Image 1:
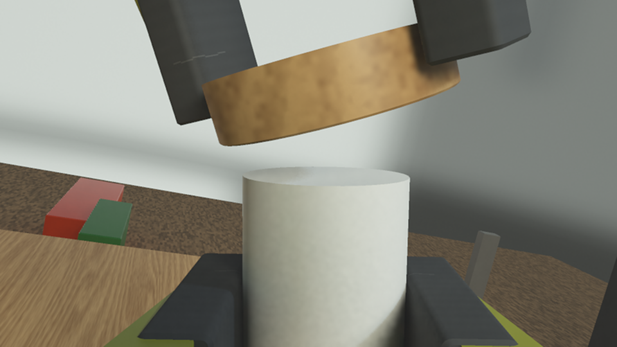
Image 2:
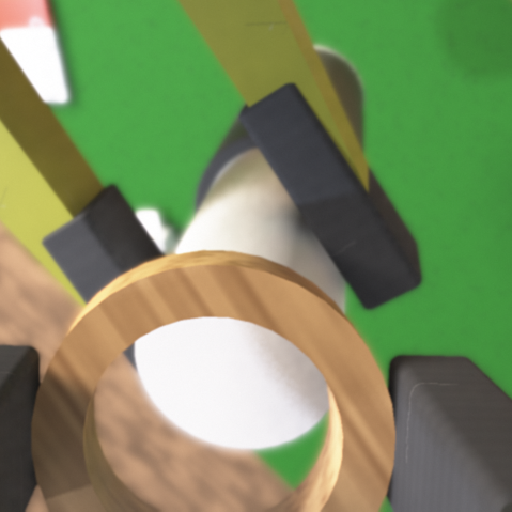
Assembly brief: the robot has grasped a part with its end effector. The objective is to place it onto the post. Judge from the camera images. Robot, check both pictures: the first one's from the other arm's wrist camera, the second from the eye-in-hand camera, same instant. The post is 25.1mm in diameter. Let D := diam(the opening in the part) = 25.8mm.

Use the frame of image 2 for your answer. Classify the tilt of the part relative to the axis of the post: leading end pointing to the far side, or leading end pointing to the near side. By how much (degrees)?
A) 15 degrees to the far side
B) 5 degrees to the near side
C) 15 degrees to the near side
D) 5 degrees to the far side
A
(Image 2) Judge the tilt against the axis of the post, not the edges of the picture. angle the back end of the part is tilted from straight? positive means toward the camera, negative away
+15°
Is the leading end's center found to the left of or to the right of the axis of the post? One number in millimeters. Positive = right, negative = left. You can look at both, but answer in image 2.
-1.1
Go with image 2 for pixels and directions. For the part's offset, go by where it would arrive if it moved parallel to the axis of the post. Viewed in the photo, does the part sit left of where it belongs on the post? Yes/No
Yes
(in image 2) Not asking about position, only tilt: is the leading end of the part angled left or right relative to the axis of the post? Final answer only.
Left
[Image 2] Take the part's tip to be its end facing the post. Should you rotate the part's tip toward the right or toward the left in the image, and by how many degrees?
Toward the right, 6°
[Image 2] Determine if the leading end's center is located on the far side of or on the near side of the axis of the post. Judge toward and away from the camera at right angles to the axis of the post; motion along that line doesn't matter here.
Far side
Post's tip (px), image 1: [325, 174]
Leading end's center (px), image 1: [337, 111]
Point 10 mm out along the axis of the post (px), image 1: [326, 108]
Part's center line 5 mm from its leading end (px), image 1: [328, 78]
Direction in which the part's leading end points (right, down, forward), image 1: [0.26, 0.95, 0.19]
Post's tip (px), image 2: [236, 361]
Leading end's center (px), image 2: [211, 411]
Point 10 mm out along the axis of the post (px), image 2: [223, 407]
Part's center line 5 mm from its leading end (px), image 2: [212, 428]
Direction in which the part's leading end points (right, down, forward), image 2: [0.02, -0.14, 0.99]
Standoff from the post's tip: 9.6 mm
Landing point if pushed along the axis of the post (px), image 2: [225, 366]
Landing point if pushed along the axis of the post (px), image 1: [336, 174]
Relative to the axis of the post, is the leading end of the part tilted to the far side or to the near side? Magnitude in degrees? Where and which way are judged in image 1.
Far side, 6 degrees
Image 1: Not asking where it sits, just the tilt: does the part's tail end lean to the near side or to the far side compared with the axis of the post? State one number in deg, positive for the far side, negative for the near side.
-6
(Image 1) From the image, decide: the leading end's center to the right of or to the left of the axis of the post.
Right
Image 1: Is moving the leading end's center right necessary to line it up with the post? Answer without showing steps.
No
